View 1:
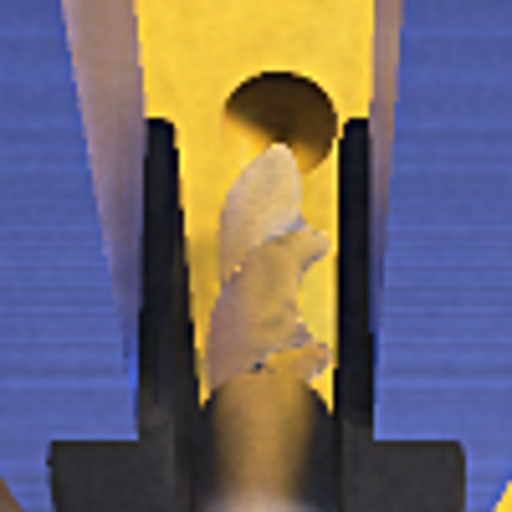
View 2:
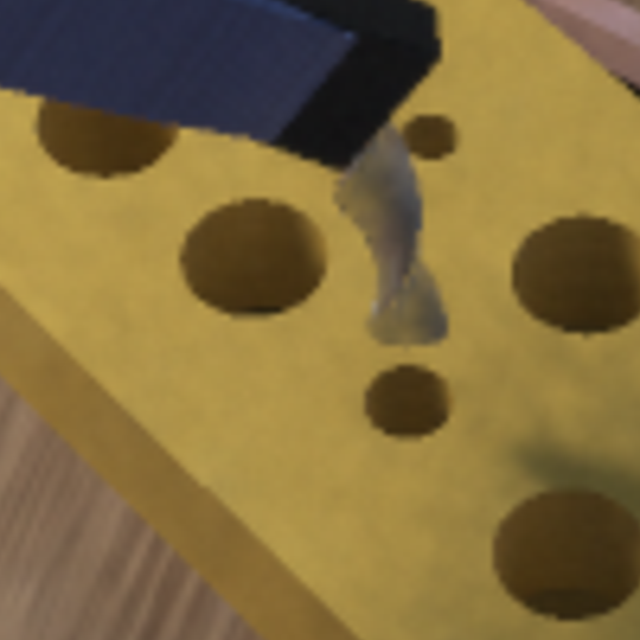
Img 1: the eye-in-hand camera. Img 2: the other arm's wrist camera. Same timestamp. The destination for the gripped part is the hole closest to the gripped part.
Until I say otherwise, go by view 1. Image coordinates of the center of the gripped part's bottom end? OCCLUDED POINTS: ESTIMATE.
(274, 195)
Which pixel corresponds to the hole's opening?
(279, 126)
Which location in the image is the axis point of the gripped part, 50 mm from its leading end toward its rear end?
(263, 482)
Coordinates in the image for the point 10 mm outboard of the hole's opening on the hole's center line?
(276, 180)
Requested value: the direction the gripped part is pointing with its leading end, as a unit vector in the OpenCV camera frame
[0.00, -0.46, 0.89]
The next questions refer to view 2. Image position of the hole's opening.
(408, 401)
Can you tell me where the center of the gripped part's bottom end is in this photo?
(409, 332)
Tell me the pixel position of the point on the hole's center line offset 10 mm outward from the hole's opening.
(406, 344)
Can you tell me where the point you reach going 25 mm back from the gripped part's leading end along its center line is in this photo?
(372, 172)
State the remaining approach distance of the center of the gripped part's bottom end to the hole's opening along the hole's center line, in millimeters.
12.1 mm
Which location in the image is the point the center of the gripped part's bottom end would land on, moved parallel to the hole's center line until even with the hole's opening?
(410, 402)
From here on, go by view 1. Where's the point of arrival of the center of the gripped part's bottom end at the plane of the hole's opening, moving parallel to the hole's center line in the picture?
(278, 129)
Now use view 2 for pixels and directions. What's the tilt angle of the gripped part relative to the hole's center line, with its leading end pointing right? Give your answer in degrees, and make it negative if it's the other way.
7
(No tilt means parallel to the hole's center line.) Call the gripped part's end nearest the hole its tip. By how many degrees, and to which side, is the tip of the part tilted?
7° to the right
